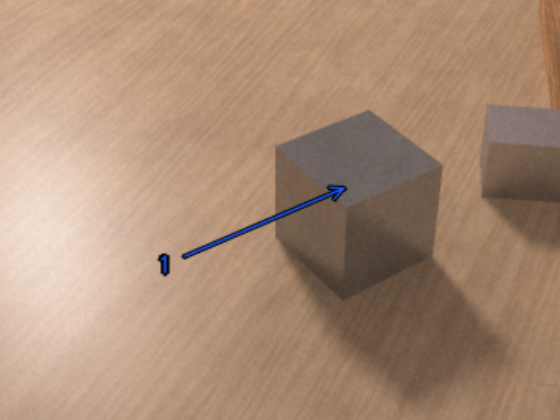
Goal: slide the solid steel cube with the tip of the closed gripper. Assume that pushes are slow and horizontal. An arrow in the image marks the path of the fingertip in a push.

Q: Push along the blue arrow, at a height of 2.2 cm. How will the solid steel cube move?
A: It slides, and turns clockwise by about 45° (seen from above).
